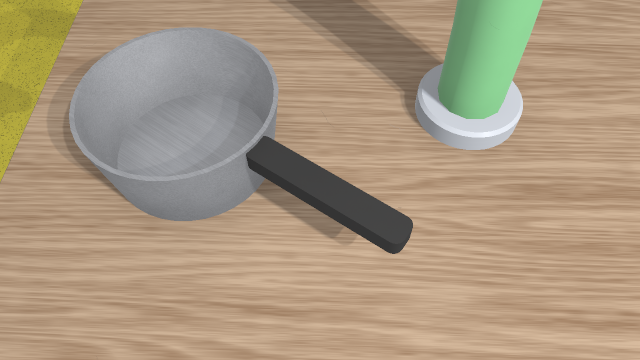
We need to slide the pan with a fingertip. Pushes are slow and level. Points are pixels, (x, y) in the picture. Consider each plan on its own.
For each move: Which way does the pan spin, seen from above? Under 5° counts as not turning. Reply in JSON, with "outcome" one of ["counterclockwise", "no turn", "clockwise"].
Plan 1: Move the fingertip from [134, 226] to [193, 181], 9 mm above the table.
{"outcome": "counterclockwise"}
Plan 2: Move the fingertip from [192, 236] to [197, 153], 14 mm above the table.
{"outcome": "no turn"}
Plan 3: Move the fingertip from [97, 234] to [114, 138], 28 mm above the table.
{"outcome": "clockwise"}
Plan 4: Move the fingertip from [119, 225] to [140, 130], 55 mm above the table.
{"outcome": "clockwise"}
